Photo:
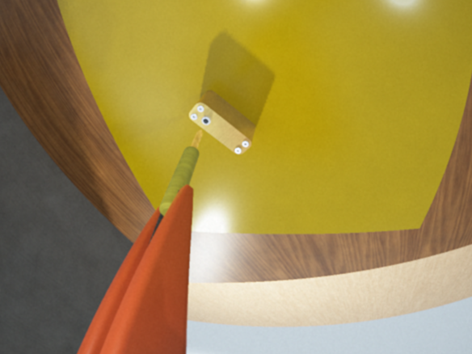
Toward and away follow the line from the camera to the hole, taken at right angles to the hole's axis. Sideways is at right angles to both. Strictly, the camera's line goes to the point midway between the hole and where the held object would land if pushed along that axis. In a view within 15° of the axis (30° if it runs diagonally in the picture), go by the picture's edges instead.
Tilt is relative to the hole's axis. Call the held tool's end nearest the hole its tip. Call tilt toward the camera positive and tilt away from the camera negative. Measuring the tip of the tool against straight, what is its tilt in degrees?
-11°
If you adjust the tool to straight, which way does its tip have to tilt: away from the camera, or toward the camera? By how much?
Toward the camera, 11 degrees
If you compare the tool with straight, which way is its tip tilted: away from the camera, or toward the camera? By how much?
Away from the camera, 11 degrees
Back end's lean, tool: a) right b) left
a
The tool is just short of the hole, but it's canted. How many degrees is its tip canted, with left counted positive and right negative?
+3°
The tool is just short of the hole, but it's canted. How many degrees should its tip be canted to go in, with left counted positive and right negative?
-3°
